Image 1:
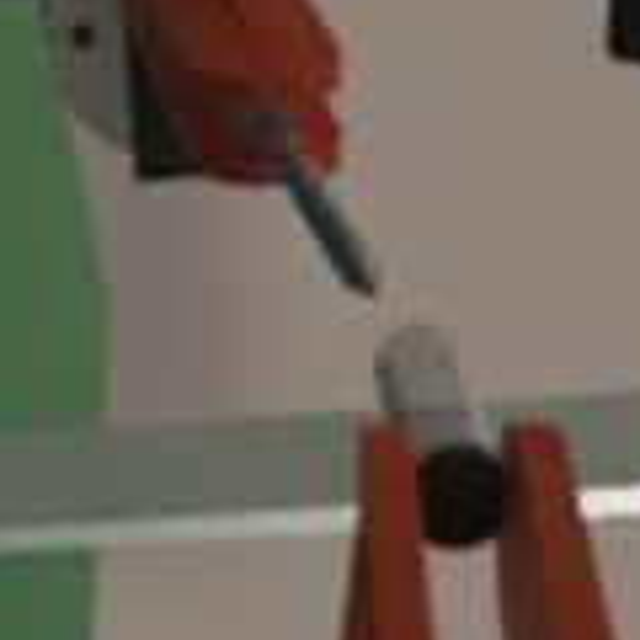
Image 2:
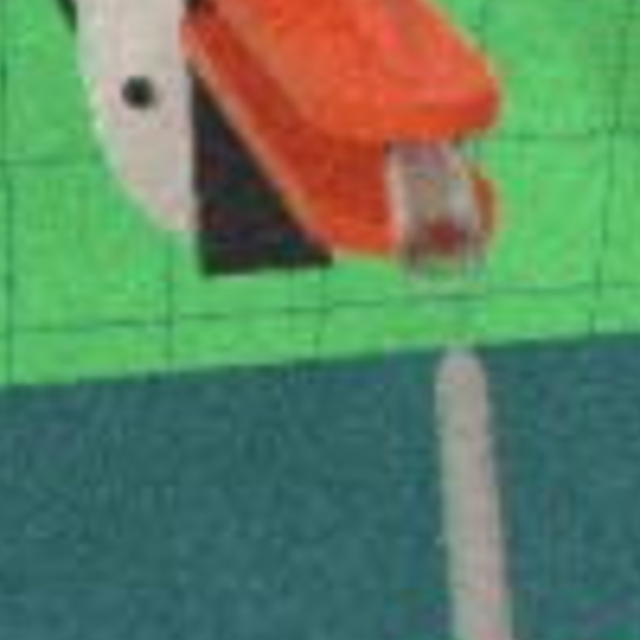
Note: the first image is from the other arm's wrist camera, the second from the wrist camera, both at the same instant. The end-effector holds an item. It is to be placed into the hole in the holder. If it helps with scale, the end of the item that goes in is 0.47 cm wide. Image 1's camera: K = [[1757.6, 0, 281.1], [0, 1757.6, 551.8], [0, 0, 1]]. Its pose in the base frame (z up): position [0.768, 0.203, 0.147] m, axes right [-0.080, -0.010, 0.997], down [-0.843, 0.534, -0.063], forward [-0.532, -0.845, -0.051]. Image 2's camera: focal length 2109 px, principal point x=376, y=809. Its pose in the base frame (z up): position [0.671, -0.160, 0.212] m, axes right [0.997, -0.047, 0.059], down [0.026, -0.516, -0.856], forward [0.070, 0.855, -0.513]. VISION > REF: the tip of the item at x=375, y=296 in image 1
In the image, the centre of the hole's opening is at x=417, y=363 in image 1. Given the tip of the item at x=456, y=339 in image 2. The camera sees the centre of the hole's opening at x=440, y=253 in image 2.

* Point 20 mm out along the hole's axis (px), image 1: x=393, y=282
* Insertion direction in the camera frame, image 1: [0.06, 0.53, -0.85]
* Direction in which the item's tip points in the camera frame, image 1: [0.19, 0.50, -0.85]
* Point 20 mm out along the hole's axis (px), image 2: x=455, y=333
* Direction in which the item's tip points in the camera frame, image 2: [-0.02, -0.68, 0.73]
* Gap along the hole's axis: 15.7 mm
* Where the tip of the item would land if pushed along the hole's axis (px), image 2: x=444, y=277
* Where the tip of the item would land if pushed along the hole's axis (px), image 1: x=392, y=360

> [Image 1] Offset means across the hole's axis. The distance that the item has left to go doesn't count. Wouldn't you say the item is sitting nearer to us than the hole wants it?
Yes

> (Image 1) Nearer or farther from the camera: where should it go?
farther

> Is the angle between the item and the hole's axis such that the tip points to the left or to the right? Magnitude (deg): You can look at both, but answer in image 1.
Right, 8°

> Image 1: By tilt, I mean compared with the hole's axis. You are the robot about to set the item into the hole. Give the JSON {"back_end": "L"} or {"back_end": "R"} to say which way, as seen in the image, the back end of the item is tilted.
{"back_end": "L"}
